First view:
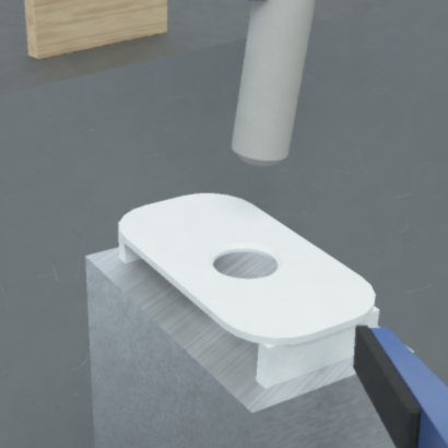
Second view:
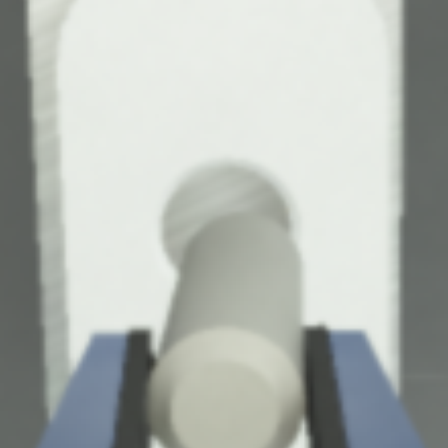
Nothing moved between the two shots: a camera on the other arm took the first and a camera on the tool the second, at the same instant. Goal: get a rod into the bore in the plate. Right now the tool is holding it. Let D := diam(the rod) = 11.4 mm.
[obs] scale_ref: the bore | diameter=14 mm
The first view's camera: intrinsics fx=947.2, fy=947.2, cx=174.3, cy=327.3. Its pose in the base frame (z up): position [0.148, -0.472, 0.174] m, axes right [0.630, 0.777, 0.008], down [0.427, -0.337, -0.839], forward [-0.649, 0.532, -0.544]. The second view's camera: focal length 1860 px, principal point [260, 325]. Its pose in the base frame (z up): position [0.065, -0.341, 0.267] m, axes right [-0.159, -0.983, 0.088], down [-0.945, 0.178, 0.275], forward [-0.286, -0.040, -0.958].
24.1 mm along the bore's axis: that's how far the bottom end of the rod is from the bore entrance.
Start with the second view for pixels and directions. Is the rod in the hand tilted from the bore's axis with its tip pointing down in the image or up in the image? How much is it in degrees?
Down, 1°
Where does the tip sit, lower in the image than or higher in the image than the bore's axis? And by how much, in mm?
Higher, 2.2 mm
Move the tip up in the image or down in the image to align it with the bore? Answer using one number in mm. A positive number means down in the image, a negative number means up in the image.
+2.2
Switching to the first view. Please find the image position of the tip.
[258, 158]
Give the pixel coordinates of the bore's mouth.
[245, 260]
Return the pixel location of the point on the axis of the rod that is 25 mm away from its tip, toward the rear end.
[278, 32]
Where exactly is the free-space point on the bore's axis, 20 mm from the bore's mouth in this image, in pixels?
[250, 174]
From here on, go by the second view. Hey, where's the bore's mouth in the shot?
[226, 231]
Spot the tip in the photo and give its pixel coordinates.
[242, 267]
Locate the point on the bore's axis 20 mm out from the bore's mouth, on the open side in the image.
[241, 279]
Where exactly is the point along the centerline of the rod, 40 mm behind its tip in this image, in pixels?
[226, 394]
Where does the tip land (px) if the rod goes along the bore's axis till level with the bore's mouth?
[224, 211]
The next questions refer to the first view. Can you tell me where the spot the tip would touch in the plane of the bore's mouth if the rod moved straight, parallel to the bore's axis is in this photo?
[251, 264]
